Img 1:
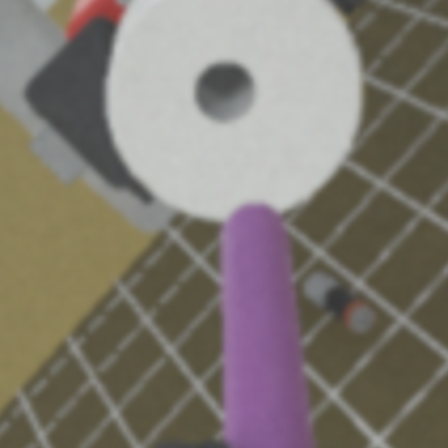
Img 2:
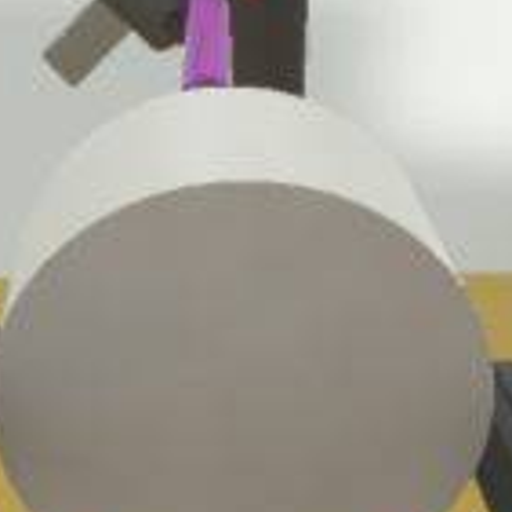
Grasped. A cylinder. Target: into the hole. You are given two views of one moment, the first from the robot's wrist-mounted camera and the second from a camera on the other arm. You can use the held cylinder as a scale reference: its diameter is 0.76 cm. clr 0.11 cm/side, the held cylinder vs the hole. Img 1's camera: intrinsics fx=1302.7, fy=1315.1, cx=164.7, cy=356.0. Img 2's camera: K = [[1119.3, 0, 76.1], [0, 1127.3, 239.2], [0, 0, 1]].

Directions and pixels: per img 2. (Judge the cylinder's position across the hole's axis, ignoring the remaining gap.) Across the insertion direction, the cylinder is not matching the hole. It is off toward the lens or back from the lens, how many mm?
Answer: Back from the lens, 3 mm.
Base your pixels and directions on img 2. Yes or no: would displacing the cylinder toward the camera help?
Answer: Yes
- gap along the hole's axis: 59 mm
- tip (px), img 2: (207, 101)
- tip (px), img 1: (254, 233)
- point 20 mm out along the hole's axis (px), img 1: (229, 125)
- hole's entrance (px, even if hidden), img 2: (227, 263)
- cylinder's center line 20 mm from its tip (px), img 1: (259, 303)
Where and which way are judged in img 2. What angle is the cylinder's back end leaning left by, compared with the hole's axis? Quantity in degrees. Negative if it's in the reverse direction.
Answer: -2.4
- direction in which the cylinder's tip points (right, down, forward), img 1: [0.04, -0.45, 0.89]
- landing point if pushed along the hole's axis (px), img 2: (230, 290)
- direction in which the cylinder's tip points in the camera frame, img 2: [-0.11, 0.42, -0.90]
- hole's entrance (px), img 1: (224, 92)
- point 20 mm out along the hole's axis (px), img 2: (217, 185)
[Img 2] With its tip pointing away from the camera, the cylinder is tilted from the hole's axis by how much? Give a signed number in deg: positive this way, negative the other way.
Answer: -0.6
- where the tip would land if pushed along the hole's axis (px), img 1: (234, 107)
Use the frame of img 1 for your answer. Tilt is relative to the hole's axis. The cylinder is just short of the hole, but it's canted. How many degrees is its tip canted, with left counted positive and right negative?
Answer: -1.6°
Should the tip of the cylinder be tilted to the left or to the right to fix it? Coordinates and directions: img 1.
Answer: The tip should be tilted to the left.
